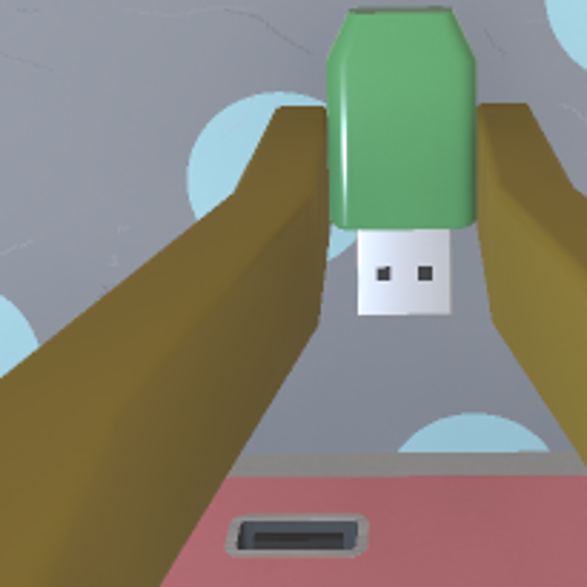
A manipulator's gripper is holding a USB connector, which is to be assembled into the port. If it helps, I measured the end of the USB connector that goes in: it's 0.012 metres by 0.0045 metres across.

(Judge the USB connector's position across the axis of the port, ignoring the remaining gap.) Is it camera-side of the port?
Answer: No.

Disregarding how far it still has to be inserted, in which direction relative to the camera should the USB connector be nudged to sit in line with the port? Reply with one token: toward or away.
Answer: toward

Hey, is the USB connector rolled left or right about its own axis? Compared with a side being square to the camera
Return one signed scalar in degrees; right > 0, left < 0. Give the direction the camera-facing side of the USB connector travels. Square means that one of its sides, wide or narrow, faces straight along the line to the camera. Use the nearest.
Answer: 0

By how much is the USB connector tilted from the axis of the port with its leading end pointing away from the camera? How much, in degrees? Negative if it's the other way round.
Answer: -5

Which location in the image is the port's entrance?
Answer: (297, 535)

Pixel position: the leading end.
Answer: (405, 310)

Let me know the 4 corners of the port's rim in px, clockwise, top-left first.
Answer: (241, 521), (358, 520), (356, 549), (235, 550)

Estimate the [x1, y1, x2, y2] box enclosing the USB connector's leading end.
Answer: [358, 303, 452, 316]

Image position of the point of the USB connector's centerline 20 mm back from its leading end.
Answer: (402, 159)

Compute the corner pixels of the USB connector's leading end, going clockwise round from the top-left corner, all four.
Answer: (359, 304), (450, 303), (452, 315), (358, 316)

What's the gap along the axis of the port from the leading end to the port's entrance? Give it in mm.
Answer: 9 mm

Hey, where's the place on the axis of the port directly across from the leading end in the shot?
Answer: (294, 457)

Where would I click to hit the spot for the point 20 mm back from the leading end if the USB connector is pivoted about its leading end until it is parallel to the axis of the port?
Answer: (402, 163)

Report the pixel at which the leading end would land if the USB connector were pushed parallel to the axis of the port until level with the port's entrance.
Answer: (406, 375)
